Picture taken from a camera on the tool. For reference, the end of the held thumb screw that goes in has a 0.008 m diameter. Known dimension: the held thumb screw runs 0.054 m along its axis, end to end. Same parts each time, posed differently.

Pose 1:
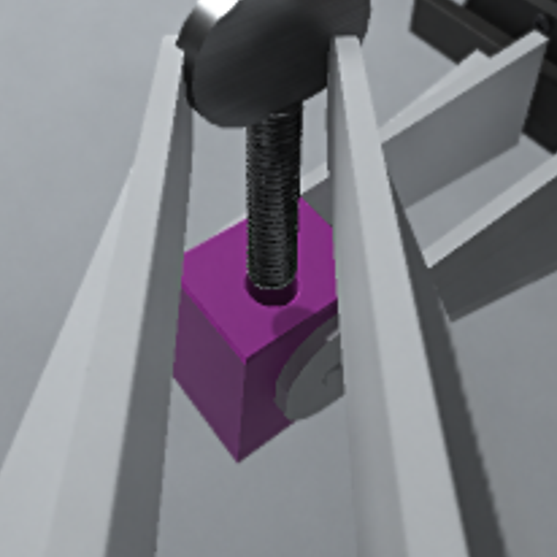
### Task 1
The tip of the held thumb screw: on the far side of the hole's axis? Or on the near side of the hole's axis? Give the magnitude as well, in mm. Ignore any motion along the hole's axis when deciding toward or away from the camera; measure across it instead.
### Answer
near side, 3.9 mm

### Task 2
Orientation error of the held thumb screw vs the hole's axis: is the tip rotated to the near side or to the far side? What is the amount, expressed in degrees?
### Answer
near side, 3.0 degrees

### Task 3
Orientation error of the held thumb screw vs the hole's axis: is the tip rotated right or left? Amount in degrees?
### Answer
right, 3.1 degrees

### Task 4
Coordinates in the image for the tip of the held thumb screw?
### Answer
x=271, y=271

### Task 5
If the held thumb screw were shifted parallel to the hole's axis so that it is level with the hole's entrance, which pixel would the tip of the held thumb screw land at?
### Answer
x=268, y=303

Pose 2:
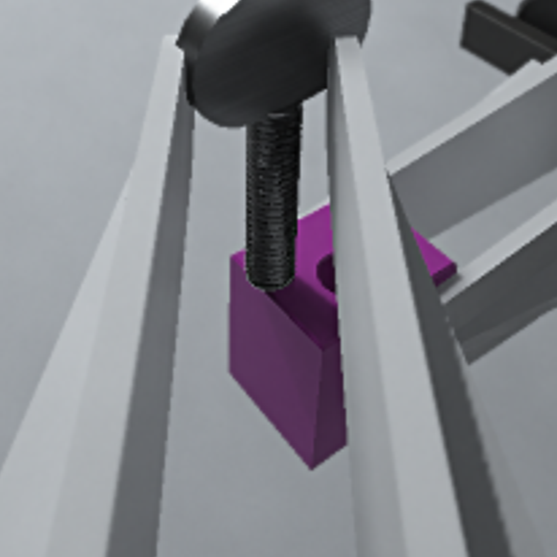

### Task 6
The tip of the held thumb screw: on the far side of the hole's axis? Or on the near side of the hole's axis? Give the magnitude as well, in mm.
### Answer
near side, 3.1 mm

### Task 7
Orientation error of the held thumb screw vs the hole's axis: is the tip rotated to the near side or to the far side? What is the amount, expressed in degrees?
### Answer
far side, 1.0 degrees

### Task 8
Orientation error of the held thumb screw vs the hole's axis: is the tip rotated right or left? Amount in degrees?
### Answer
right, 0.7 degrees

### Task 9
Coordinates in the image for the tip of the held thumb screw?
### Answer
x=270, y=272

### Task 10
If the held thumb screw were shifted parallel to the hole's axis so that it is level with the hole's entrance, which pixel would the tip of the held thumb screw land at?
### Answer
x=269, y=280

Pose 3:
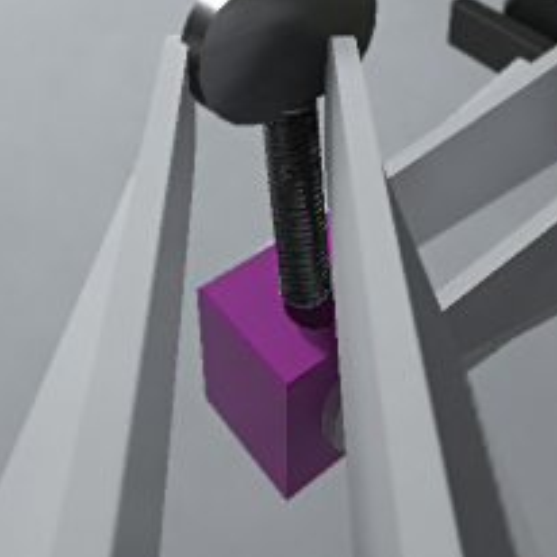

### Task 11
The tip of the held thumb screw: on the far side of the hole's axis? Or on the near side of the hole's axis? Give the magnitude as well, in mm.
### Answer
near side, 1.3 mm

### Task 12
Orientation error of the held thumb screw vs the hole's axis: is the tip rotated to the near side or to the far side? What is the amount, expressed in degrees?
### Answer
near side, 7.3 degrees

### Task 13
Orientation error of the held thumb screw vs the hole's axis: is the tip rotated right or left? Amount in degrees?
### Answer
right, 4.7 degrees

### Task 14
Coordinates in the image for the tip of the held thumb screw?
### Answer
x=305, y=290

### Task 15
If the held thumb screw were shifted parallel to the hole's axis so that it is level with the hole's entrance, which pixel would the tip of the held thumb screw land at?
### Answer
x=304, y=310

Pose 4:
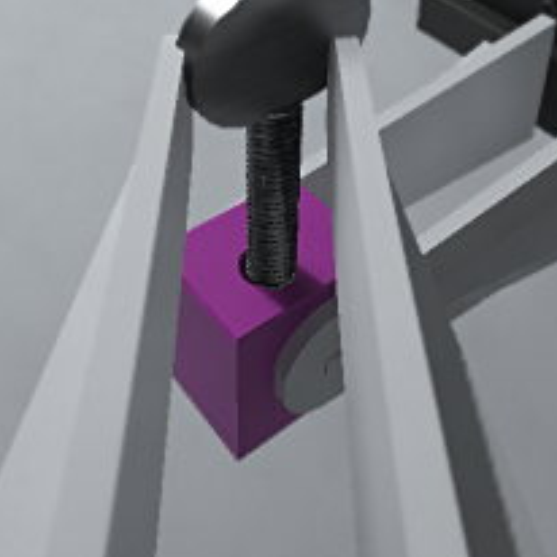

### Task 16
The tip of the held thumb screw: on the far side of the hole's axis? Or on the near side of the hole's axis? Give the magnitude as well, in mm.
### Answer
near side, 1.4 mm

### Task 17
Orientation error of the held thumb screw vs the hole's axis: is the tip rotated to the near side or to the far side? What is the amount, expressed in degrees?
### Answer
0.0 degrees

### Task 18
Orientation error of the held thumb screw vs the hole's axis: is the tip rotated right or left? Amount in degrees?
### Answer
0.0 degrees

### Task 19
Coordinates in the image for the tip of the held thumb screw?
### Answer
x=271, y=271

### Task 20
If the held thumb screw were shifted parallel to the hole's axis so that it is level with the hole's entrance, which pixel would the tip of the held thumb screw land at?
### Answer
x=271, y=271

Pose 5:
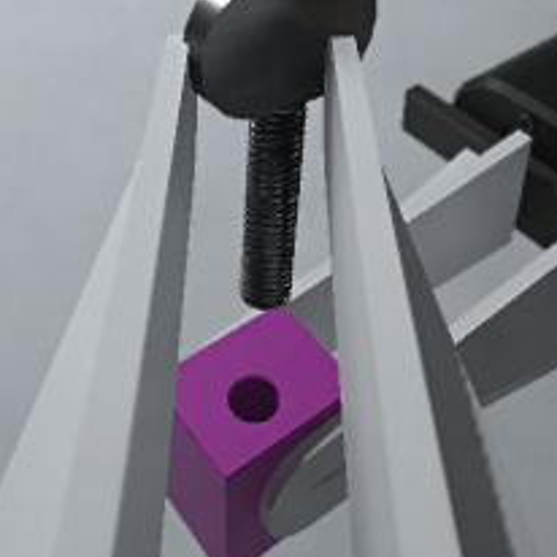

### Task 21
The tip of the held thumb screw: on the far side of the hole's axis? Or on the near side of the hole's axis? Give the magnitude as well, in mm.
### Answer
near side, 2.2 mm

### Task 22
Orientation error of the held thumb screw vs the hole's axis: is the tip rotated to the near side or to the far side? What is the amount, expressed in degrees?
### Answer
near side, 6.9 degrees

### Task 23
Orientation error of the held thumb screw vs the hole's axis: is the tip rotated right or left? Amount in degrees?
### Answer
left, 2.2 degrees

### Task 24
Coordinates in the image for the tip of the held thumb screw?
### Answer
x=264, y=294

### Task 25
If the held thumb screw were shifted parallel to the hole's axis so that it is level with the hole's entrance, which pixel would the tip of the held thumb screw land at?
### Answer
x=261, y=410

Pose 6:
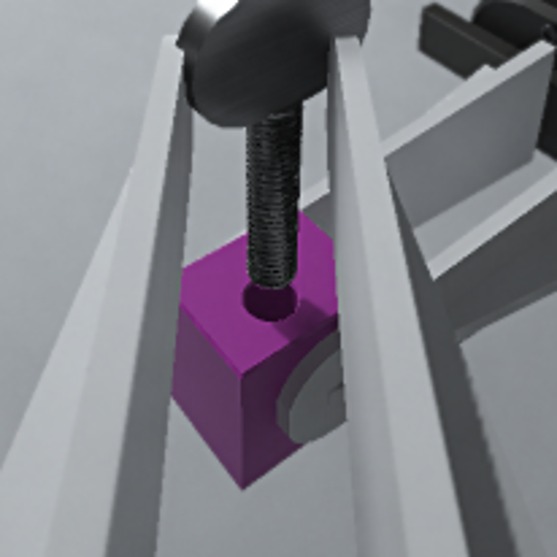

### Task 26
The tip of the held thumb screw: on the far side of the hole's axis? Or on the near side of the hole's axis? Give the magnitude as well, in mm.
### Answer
0.0 mm

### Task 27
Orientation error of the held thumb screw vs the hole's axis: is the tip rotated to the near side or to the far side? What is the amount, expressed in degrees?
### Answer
0.0 degrees

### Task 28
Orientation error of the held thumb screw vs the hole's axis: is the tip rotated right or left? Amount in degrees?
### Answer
0.0 degrees

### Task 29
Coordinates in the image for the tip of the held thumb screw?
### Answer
x=271, y=271

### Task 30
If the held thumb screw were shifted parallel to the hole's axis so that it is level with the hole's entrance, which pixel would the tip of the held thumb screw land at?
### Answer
x=271, y=297

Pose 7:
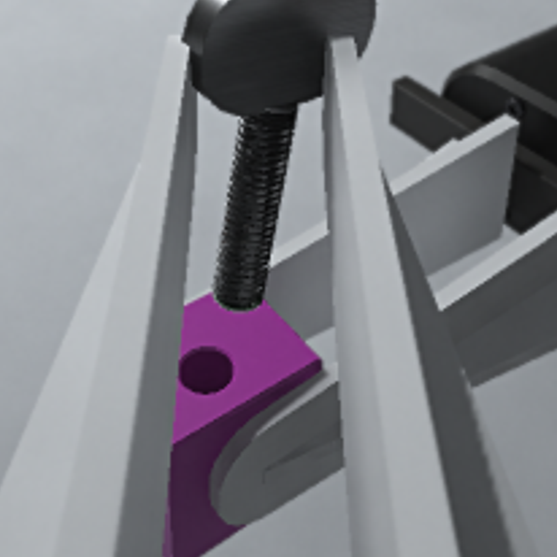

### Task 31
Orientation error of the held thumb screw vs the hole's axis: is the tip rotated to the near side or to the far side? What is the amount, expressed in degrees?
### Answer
near side, 4.1 degrees

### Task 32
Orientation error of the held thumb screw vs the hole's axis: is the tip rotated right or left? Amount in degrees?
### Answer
left, 8.2 degrees

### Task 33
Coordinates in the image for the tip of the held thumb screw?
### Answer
x=237, y=295

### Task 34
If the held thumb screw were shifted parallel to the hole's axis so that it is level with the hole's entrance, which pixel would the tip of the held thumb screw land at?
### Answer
x=237, y=369

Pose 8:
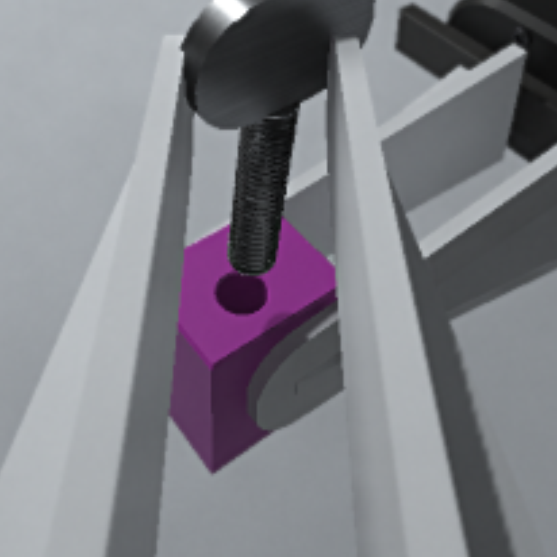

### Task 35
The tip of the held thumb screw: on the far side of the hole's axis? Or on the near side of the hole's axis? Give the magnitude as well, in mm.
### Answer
near side, 1.9 mm

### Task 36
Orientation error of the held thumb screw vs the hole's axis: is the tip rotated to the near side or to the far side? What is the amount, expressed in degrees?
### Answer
far side, 3.4 degrees

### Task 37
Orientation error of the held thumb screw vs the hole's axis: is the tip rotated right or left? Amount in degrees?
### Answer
left, 3.7 degrees

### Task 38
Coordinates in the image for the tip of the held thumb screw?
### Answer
x=251, y=257

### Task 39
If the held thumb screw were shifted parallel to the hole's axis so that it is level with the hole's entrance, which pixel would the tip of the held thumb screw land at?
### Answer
x=250, y=301
